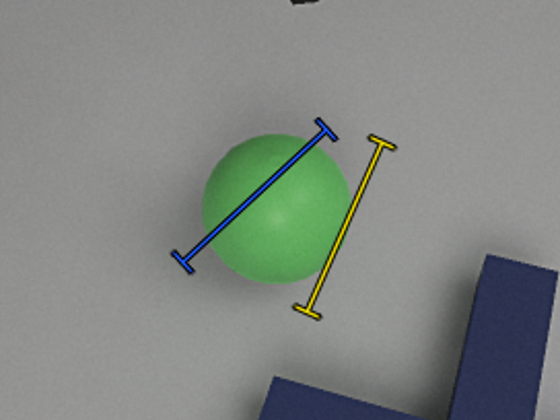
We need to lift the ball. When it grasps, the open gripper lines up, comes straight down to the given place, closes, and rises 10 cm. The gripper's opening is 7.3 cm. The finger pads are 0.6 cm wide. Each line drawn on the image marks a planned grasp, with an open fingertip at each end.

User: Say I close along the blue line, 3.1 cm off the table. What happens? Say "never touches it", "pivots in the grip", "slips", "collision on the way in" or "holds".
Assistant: holds
